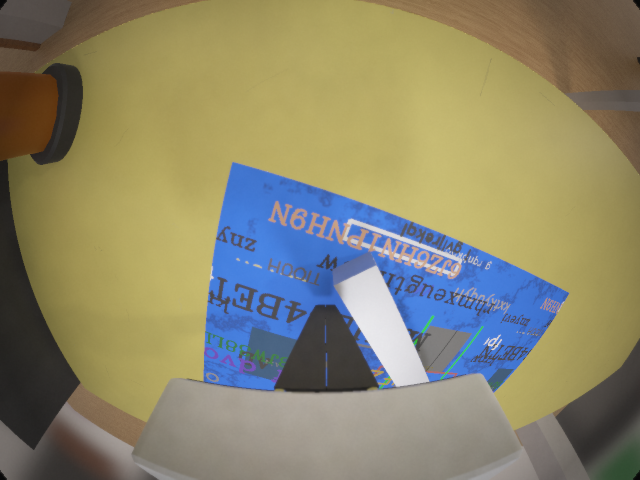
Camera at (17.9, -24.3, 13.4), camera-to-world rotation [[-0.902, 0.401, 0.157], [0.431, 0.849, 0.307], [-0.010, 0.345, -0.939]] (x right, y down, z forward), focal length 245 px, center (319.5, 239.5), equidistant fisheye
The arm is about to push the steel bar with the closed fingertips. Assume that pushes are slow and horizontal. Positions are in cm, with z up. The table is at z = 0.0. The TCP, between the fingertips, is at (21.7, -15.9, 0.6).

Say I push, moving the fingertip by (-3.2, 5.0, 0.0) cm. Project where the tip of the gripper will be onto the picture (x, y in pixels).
(394, 339)

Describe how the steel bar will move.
It slides, and turns clockwise by about 20° (seen from above).
